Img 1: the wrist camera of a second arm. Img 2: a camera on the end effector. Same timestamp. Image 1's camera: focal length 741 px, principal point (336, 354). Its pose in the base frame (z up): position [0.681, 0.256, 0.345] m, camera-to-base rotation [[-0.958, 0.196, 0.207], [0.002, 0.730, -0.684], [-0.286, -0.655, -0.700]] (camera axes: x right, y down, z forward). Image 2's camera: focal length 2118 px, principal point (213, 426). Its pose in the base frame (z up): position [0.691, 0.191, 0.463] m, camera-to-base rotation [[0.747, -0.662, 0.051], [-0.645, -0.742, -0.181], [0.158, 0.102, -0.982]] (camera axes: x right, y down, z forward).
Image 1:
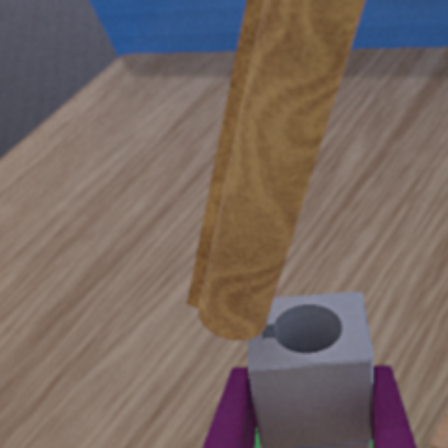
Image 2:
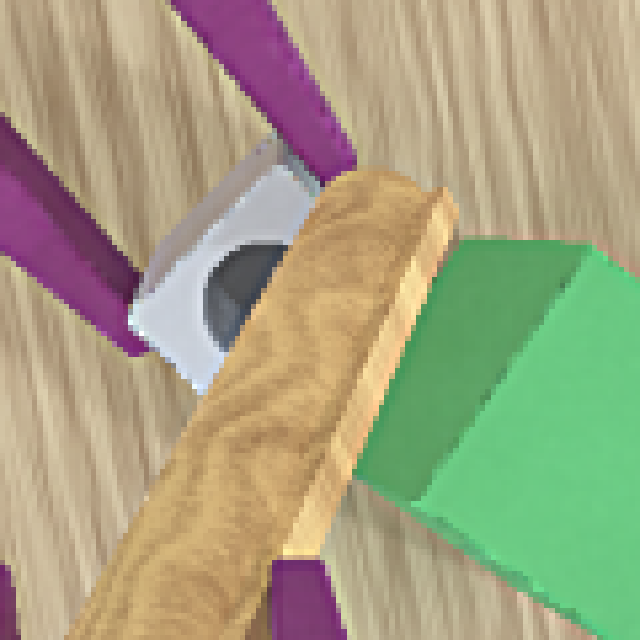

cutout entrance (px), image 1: (307, 328)
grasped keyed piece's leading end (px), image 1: (232, 315)
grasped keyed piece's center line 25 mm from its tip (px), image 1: (260, 206)
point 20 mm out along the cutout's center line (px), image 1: (302, 243)
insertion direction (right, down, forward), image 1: [0.02, 0.68, 0.73]
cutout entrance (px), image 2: (265, 305)
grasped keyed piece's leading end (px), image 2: (375, 228)
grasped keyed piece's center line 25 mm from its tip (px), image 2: (321, 336)
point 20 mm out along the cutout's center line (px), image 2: (259, 352)
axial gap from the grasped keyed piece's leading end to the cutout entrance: 0.31 cm
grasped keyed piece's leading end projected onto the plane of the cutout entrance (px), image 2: (374, 222)
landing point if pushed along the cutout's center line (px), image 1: (234, 327)

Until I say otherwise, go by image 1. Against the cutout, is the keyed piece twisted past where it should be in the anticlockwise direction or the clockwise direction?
clockwise

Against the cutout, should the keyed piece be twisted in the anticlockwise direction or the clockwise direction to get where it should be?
anticlockwise

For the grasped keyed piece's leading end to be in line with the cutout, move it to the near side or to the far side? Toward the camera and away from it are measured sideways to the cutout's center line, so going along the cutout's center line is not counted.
near side

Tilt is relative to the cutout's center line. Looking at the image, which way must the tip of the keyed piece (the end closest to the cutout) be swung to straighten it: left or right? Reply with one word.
right

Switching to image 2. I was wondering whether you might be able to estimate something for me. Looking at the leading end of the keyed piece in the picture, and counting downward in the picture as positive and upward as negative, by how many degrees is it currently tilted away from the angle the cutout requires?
-12°
